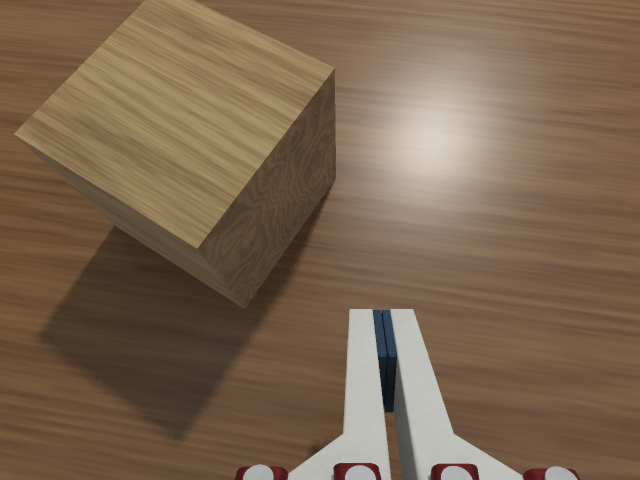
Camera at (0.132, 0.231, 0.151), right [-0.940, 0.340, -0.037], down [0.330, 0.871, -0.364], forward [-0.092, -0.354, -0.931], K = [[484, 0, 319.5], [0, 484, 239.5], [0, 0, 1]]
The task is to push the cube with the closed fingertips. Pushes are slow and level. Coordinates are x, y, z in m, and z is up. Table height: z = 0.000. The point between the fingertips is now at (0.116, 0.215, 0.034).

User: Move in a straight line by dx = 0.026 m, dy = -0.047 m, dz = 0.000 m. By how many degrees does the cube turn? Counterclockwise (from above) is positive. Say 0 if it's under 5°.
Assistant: -12

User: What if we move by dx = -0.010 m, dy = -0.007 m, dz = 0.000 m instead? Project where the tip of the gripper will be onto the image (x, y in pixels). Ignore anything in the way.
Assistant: (407, 298)

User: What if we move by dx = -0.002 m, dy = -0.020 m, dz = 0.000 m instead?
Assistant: (358, 260)

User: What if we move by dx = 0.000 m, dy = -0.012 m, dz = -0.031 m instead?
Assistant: (356, 317)

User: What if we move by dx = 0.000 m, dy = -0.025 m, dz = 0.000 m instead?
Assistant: (343, 246)

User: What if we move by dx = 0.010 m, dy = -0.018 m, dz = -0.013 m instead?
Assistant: (316, 296)

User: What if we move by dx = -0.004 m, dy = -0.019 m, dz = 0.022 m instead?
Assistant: (370, 231)
